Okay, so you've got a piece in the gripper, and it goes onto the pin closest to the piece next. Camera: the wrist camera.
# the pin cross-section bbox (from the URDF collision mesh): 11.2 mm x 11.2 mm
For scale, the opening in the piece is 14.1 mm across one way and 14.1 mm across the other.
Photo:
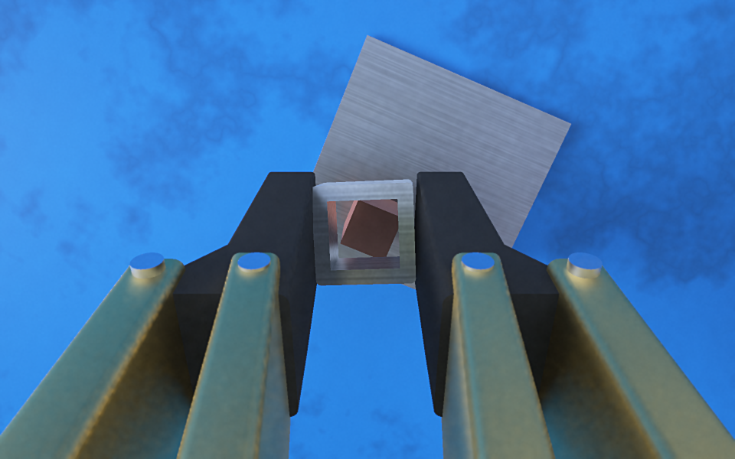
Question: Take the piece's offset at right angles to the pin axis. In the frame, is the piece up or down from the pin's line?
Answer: It's up from the line in the frame.
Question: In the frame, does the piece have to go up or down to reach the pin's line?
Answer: It has to go down in the frame.
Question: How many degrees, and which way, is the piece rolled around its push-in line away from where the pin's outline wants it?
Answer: 25° counterclockwise.
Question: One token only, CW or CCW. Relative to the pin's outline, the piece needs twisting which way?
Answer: CW
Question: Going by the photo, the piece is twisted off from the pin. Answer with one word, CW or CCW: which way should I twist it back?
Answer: CW
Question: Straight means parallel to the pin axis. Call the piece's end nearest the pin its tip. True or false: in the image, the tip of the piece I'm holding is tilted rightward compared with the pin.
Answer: True
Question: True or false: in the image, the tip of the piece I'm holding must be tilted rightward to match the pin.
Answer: False
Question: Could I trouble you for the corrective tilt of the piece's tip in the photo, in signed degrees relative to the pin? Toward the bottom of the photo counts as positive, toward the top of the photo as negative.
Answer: -3°
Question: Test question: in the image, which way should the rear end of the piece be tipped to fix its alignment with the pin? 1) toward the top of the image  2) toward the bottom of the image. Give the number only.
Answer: 2
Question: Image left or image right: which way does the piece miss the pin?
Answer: Image left
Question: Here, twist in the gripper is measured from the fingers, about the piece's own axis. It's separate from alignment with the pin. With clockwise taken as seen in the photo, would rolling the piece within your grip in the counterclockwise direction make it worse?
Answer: Yes
